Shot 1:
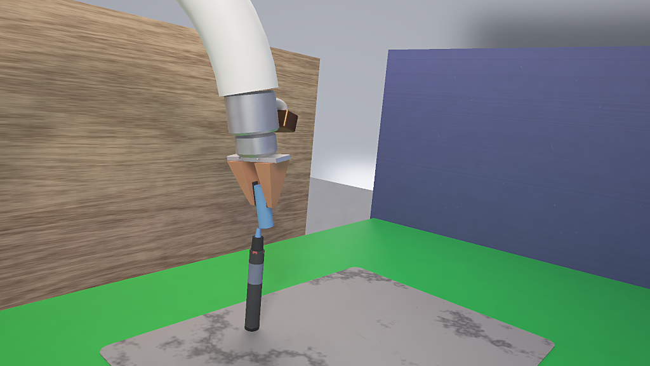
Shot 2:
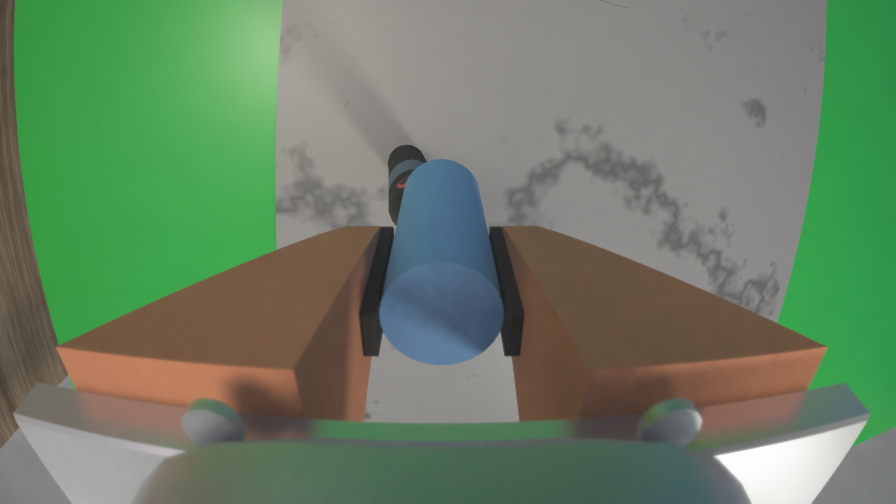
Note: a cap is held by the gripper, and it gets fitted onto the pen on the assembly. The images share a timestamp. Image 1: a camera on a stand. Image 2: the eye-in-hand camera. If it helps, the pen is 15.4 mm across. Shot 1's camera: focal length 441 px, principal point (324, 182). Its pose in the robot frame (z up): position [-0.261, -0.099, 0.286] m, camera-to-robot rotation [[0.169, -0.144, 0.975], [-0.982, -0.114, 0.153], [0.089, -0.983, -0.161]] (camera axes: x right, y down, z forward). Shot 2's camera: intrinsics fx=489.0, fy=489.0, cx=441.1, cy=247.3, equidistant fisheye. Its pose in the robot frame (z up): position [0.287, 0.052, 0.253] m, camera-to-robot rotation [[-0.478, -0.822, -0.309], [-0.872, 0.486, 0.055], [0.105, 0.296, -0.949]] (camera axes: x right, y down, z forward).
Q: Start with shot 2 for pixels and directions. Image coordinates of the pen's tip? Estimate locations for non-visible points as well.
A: (425, 230)

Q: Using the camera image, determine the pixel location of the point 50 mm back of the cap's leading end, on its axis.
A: (441, 306)

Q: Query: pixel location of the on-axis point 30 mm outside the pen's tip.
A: (436, 270)

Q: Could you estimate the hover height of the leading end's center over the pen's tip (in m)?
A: 0.0018 m

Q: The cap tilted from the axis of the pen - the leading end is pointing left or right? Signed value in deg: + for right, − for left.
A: 6

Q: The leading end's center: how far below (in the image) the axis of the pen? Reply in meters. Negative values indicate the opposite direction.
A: -0.0093

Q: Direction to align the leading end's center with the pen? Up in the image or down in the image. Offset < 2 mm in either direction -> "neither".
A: Down

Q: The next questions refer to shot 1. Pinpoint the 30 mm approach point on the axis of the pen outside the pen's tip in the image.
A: (260, 204)

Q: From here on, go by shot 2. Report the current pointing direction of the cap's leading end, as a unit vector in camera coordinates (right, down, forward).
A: [0.00, -0.44, 0.90]

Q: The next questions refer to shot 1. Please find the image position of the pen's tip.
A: (258, 228)

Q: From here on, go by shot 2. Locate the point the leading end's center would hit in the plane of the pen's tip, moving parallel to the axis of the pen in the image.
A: (440, 193)

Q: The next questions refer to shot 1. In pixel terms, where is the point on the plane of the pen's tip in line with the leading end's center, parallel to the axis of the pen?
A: (266, 227)

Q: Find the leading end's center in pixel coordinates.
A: (266, 226)

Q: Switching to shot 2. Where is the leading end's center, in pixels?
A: (441, 195)

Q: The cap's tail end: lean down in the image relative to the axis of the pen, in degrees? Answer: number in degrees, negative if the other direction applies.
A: 9
